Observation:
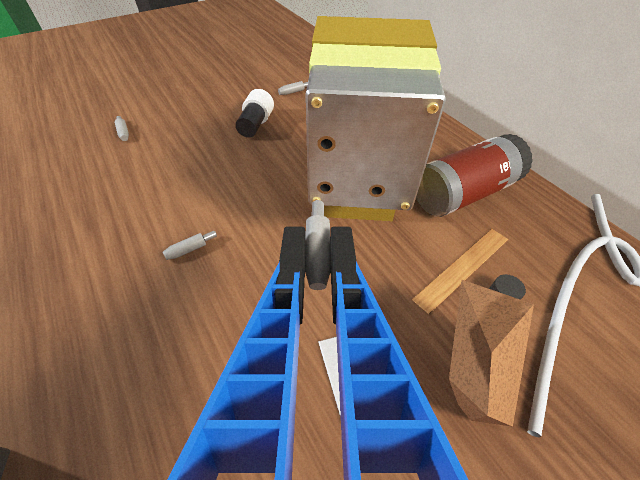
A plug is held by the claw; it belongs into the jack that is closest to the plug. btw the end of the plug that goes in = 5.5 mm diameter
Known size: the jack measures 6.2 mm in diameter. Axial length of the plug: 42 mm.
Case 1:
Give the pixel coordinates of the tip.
(317, 202)
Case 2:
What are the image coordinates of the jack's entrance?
(326, 144)
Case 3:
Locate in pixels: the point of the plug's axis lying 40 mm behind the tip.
(317, 281)
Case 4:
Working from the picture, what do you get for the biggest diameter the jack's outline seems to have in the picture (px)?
12 px
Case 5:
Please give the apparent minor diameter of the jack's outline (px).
10 px
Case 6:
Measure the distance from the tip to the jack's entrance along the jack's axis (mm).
41.3 mm
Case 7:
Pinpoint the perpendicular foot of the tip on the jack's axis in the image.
(320, 198)
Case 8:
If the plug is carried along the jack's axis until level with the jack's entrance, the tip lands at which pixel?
(324, 148)
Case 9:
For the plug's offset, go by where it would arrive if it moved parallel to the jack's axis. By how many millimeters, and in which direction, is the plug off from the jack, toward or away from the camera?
2.7 mm away from the camera
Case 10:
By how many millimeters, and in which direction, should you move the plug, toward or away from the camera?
2.7 mm toward the camera
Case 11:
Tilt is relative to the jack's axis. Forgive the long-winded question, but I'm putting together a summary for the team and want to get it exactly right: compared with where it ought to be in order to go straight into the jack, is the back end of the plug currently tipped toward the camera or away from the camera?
Away
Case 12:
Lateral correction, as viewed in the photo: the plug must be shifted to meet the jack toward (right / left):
Right
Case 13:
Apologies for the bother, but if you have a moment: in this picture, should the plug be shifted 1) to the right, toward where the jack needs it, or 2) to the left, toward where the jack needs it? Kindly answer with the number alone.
1
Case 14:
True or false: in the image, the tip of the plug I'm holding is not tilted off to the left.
False
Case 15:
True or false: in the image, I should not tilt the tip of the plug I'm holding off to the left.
True
